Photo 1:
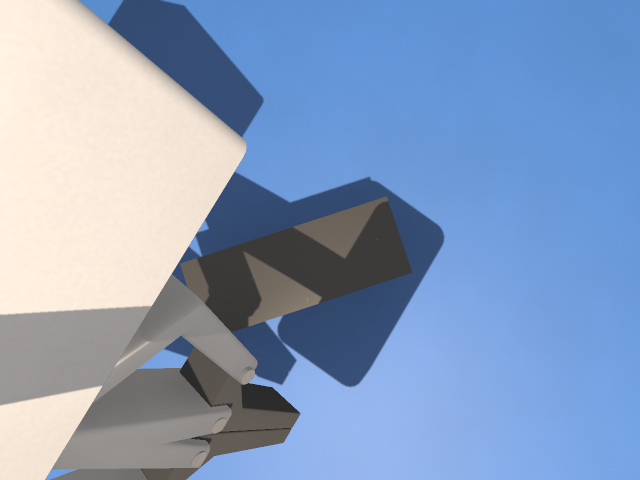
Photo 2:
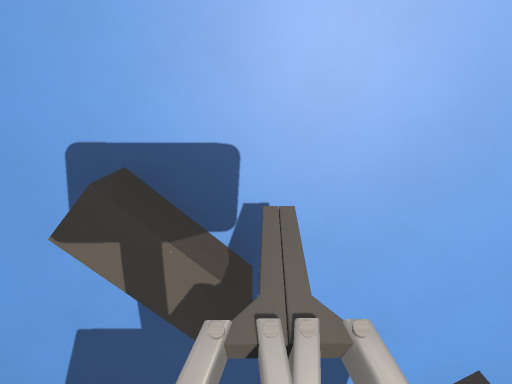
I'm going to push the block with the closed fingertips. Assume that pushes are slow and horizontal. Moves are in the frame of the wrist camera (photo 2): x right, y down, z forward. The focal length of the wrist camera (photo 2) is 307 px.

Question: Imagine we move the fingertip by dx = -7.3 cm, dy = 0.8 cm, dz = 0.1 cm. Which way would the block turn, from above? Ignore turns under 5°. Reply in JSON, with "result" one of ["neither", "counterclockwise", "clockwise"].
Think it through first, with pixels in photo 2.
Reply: The push goes from [277, 218] to [99, 237].
In photo 2, it goes mostly left.
The center of mass is at [164, 254]. Projected to the push's height, it's at [157, 267].
The push's line passes above the center of mass.
Pushing left, above the center of mass, turns it counterclockwise.
Answer: {"result": "counterclockwise"}
